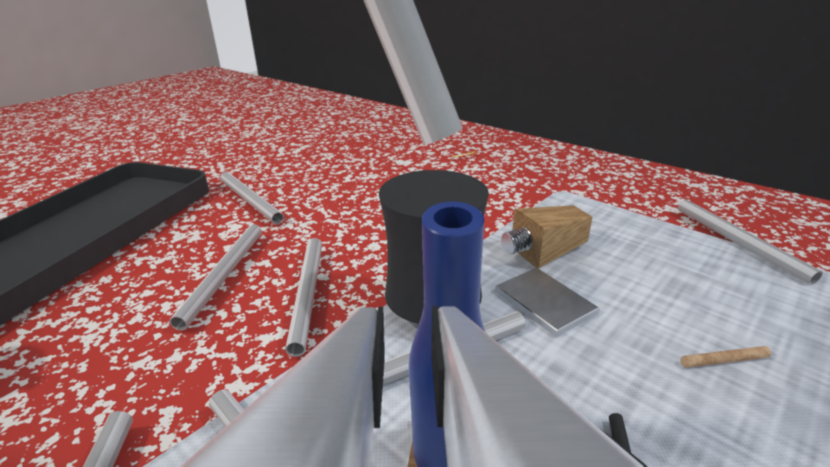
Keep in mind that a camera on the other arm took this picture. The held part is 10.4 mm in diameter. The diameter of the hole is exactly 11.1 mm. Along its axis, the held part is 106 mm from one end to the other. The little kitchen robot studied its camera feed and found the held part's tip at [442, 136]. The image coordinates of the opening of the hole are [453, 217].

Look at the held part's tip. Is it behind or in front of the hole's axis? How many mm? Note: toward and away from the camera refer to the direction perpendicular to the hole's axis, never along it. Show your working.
Leading end at [442, 136], hole at [453, 217]
Gap along the axis ≈ 25.9 mm
Pushed straight in, it lands at [442, 223]
Its miss has a component of 5.9 px toward the viewer
Scale that way ≈ 1.98 px/mm
Offset = 5.9 / 1.98 = 3.0 mm
Final answer: in front, 3.0 mm
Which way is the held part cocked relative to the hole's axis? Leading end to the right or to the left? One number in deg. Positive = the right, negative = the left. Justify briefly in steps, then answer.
Leading end at [442, 136]
30 mm back along its center line: [394, 14]
If it were straight, that would be at [443, 4]
The difference has a component of 51.4 px to the left
At about 4.51 px/mm, that's 51.4 / 4.51 = 11.4 mm
Its rear end leans asin(11.4 / 30) = 22° that way, so its leading end points to the right
Final answer: 22
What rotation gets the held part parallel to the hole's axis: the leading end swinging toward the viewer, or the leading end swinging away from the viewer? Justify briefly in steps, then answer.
If it were straight, the held part would be seen about 66° from end-on
It's seen about 84° from end-on
Its rear end leans 84 - 66 = 18° away from the viewer, so its leading end points toward the viewer
Final answer: away
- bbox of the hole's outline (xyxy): [433, 206, 472, 228]
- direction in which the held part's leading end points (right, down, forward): [0.39, 0.88, 0.26]
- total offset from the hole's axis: 4.1 mm
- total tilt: 28 degrees
